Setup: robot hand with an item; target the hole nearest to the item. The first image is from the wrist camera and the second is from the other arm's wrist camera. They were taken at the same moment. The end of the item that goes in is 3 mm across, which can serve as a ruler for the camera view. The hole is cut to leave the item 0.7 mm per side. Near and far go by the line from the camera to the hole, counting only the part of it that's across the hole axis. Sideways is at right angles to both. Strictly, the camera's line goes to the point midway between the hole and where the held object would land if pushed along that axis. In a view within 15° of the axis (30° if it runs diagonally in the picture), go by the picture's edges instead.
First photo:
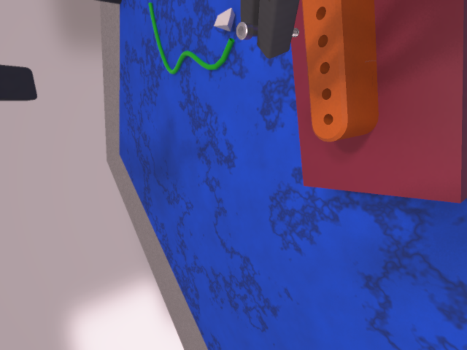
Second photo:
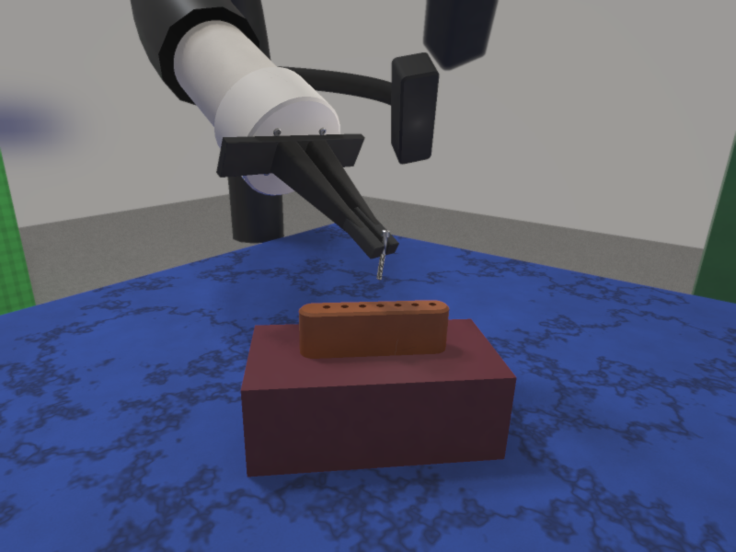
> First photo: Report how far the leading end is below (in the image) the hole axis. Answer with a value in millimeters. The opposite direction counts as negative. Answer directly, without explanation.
-1.2
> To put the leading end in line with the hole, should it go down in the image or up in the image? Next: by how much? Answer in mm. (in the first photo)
down, 1.2 mm
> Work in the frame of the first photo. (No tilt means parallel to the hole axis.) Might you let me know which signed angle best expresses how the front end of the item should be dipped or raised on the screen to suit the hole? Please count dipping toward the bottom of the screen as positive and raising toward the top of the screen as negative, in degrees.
+4°
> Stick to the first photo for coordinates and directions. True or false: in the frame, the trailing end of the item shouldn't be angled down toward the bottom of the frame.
True
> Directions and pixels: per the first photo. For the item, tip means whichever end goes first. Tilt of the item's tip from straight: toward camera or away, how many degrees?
Away, 7°
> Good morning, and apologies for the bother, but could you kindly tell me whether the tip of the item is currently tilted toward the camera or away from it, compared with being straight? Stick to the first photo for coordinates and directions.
Away
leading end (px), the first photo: [295, 32]
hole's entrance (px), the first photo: [322, 41]
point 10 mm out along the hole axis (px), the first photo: [306, 38]
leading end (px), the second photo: [379, 279]
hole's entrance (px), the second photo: [380, 305]
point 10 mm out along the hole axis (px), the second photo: [380, 289]
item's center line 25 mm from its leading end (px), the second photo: [385, 235]
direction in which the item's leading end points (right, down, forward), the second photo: [-0.14, 0.96, 0.25]
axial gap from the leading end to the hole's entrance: 16.2 mm
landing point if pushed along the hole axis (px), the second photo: [378, 305]
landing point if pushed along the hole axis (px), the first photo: [322, 37]
